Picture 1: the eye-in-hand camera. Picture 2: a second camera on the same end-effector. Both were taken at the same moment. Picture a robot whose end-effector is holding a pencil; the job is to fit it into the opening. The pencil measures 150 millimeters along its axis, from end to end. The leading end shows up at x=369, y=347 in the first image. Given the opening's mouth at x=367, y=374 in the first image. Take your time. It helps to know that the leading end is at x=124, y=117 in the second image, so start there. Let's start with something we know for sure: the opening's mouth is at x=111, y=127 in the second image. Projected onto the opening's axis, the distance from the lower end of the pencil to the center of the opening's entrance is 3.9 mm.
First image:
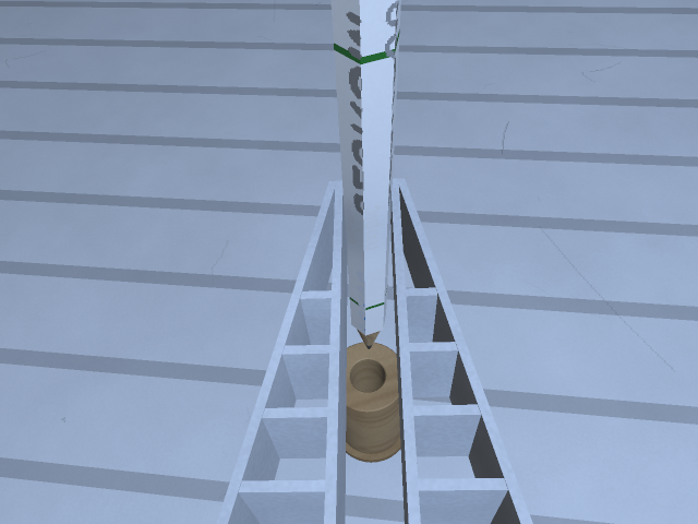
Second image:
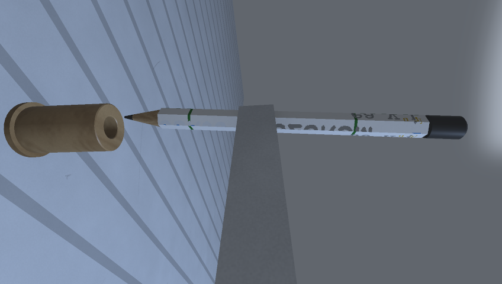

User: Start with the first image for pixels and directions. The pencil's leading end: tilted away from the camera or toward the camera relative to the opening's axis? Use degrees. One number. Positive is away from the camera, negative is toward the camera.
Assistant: 4
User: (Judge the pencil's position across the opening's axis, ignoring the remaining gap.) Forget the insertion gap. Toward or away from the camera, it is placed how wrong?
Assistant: Too far away from the camera
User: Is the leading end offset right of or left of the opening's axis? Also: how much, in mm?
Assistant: 1.0 mm right
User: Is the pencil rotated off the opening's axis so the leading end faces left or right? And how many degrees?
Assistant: 1° left
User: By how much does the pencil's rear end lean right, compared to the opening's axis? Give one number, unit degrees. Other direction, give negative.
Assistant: 1
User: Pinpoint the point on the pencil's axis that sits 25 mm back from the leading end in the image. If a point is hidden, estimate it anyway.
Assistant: x=368, y=307
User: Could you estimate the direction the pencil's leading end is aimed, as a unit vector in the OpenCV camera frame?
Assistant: [0.03, 0.53, 0.84]
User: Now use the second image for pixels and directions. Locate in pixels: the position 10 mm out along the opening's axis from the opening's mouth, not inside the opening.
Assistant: x=131, y=126
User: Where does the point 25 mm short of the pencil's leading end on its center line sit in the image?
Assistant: x=174, y=118
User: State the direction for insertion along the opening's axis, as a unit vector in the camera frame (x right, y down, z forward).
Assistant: [-1.00, 0.03, 0.09]
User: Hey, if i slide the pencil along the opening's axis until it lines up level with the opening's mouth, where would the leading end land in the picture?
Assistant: x=116, y=117
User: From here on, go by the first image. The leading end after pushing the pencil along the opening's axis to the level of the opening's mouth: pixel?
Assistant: x=369, y=353
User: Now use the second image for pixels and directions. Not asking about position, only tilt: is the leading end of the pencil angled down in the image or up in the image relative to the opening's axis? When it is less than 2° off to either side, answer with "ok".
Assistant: up
